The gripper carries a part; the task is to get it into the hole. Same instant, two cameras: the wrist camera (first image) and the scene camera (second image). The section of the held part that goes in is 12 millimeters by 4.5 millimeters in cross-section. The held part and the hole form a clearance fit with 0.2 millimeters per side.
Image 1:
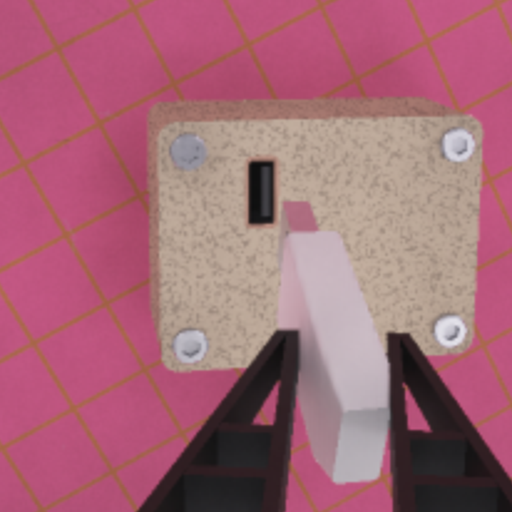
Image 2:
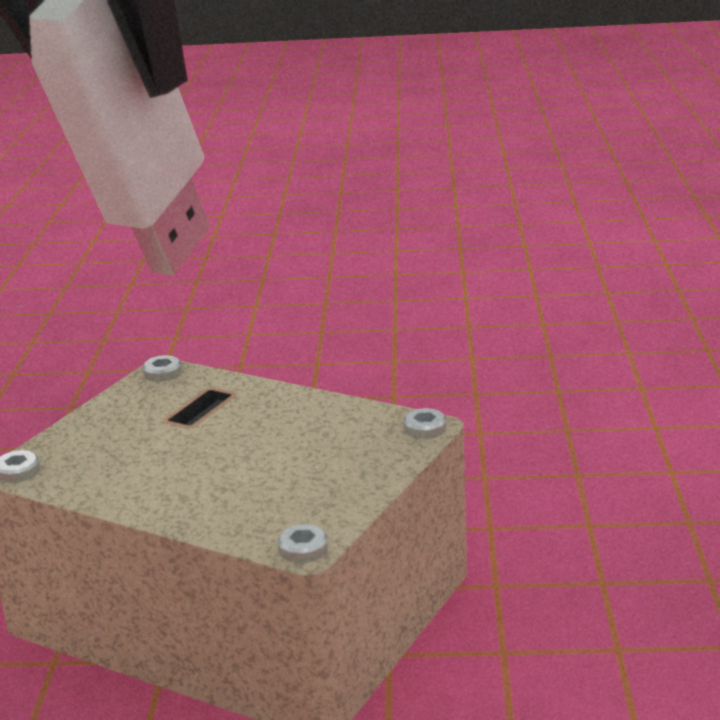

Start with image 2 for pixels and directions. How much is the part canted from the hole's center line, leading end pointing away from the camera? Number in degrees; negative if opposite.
+17
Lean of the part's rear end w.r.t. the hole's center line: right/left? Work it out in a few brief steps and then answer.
Leading end at [181, 249]
30 mm back along its center line: [115, 93]
If it were straight, that would be at [159, 61]
The difference has a component of 46.4 px left
At about 6.9 px/mm, that's 46.4 / 6.9 = 6.7 mm
Its rear end leans asin(6.7 / 30) = 13° that way, so its leading end points right
Answer: left
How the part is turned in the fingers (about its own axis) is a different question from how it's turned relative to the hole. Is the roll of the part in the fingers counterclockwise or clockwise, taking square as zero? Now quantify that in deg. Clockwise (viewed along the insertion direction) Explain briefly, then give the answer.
Across its leading end, its midline runs from [162, 274] to [200, 225]
Square in the fingers, that would run from [165, 275] to [197, 225]
So it's rolled about 6° clockwise
Answer: clockwise, 6°
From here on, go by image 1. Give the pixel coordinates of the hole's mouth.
[261, 192]
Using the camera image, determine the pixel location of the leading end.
[292, 230]
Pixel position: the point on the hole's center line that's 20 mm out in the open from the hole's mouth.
[282, 217]
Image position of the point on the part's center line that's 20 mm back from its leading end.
[318, 310]
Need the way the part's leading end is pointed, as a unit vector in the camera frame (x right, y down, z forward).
[-0.17, -0.55, 0.82]
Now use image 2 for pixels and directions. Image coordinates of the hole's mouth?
[200, 407]
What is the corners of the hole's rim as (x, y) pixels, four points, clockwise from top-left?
[166, 420], [209, 389], [233, 394], [190, 426]
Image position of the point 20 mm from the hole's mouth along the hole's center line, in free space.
[187, 297]
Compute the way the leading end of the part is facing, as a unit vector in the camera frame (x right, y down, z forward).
[0.22, 0.69, 0.69]
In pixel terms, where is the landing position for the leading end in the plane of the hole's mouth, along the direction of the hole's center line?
[200, 407]
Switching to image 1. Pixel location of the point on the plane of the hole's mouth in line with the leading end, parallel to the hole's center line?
[262, 192]
